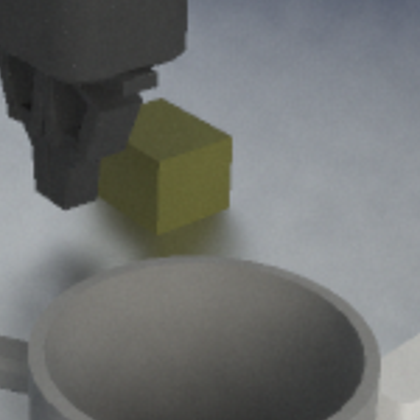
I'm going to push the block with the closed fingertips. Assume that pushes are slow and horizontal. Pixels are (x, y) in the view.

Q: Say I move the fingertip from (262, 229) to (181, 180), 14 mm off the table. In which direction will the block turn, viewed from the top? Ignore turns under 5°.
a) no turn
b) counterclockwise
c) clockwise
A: a
